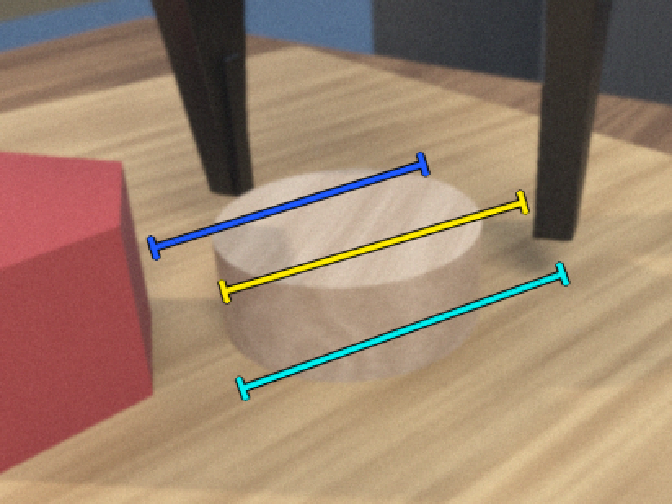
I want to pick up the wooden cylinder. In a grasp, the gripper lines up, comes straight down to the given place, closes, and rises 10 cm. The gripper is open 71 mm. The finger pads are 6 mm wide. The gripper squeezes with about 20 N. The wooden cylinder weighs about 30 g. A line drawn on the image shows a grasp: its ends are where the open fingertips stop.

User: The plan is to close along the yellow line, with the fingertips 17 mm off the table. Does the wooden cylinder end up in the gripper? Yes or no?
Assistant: Yes
